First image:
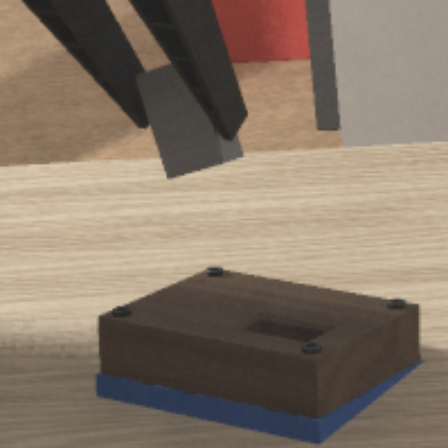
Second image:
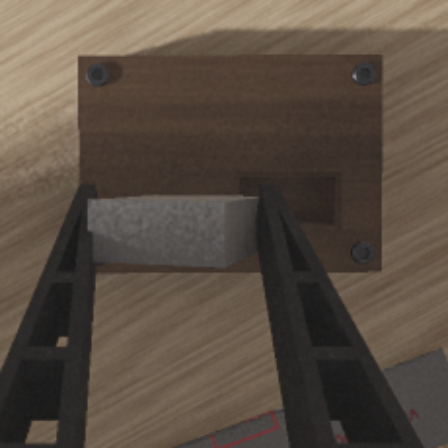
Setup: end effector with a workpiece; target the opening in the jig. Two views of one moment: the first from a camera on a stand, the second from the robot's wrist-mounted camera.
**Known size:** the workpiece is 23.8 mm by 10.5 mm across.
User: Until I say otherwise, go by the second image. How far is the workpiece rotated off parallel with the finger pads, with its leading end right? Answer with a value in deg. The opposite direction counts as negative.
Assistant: 20
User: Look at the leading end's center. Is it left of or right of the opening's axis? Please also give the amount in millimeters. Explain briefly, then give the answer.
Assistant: Leading end at (208, 220), opening at (288, 201)
Gap along the axis ≈ 49.1 mm
Pushed straight in, it lands at (192, 208)
Its miss has a component of 95.7 px left
Scale that way ≈ 3.6 px/mm
Offset = 95.7 / 3.6 = 26.6 mm
Final answer: 26.6 mm left
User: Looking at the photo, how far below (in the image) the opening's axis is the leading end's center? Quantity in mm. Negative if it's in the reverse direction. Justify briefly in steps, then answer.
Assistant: Leading end at (208, 220), opening at (288, 201)
Gap along the axis ≈ 49.1 mm
Pushed straight in, it lands at (192, 208)
Its miss has a component of 7.1 px down in the image
Scale that way ≈ 3.6 px/mm
Offset = 7.1 / 3.6 = 2.0 mm
Final answer: 2.0
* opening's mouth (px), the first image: (283, 327)
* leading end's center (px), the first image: (206, 168)
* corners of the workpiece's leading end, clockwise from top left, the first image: (167, 179), (188, 172), (244, 156), (224, 163)
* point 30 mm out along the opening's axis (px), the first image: (280, 236)
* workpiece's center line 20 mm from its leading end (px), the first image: (186, 107)
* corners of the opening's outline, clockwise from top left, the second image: (240, 177), (336, 177), (336, 225), (240, 225)
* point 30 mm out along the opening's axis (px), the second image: (313, 206)
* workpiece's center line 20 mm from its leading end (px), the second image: (179, 227)
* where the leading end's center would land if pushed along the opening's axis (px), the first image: (211, 315)
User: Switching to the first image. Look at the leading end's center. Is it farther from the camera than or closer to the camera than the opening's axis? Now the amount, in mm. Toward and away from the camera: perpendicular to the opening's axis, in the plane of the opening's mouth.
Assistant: 14.2 mm farther
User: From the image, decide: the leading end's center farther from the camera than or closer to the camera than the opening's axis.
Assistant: farther
